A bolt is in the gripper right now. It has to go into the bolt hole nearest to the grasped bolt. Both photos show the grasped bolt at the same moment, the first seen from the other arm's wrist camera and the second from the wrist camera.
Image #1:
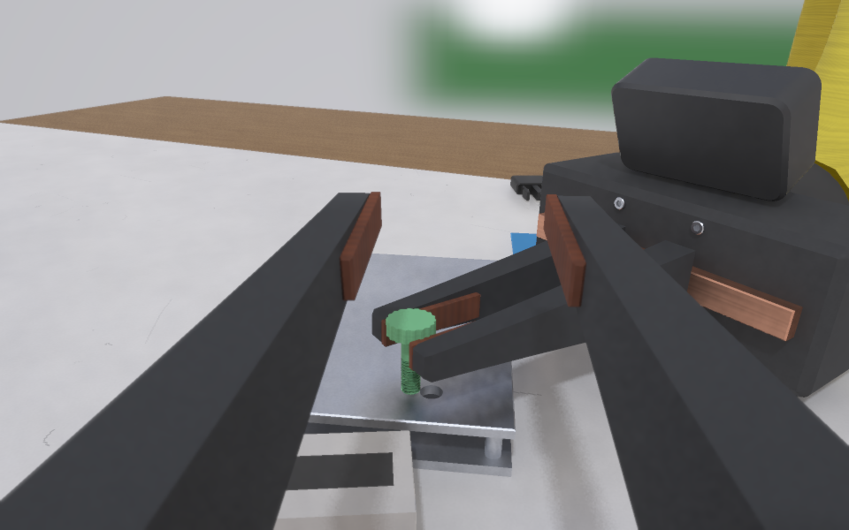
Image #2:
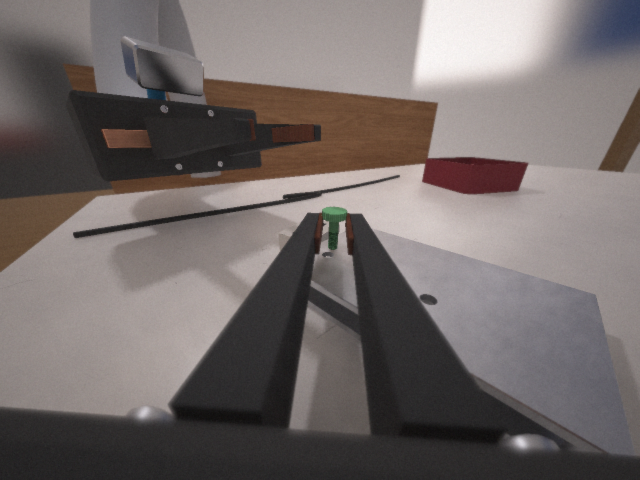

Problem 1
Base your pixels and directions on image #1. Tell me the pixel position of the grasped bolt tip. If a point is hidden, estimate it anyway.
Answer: [410, 389]

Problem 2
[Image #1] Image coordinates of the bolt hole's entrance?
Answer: [431, 391]

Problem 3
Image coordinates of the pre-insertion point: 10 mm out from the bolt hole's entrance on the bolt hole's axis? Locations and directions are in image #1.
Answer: [432, 364]

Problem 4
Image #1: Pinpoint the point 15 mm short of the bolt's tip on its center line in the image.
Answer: [411, 345]

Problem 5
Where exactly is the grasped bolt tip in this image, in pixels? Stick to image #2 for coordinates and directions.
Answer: [332, 247]

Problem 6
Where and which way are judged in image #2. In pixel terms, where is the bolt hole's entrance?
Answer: [328, 254]

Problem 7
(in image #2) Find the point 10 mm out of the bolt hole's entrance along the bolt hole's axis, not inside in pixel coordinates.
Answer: [328, 239]

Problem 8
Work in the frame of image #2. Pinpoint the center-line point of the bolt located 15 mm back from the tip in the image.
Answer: [333, 224]

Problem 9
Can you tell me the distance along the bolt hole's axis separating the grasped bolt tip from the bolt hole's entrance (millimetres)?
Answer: 1.6 mm

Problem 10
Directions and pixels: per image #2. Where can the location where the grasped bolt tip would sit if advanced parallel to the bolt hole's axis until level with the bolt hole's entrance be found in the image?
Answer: [332, 250]

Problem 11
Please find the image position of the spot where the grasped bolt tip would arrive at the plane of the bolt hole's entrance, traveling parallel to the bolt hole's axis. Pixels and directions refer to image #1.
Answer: [410, 393]

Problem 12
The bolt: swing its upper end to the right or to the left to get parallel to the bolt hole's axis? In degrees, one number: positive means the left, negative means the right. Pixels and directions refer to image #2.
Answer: 1.5

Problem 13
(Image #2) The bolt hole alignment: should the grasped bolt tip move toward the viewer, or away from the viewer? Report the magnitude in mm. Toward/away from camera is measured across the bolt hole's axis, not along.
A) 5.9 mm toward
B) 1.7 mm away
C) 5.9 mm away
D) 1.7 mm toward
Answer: A

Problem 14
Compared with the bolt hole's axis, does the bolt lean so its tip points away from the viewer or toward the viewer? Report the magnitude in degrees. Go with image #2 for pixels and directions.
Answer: away, 0.8°
